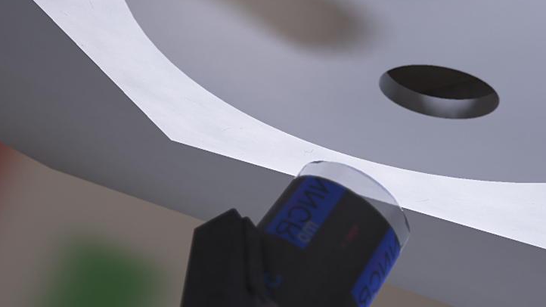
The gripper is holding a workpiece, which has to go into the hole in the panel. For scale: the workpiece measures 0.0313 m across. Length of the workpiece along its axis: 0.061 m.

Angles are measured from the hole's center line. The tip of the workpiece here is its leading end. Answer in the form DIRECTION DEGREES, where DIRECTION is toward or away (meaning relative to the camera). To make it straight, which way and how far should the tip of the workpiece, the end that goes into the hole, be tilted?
toward 18
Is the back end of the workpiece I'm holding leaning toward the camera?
Yes.
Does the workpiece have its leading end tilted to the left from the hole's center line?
No
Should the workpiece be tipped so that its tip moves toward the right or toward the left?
Its tip should move toward the left.
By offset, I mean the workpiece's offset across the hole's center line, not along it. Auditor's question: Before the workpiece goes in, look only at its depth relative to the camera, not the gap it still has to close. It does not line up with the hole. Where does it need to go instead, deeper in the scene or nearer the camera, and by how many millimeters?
Deeper in the scene, 7 mm
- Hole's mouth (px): (435, 93)
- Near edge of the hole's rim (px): (445, 67)
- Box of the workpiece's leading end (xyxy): [310, 161, 405, 236]
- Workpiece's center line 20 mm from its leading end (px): (314, 258)
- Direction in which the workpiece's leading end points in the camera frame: [0.63, -0.61, 0.47]
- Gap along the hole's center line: 39 mm
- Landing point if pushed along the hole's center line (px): (389, 72)
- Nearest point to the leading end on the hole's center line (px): (405, 221)
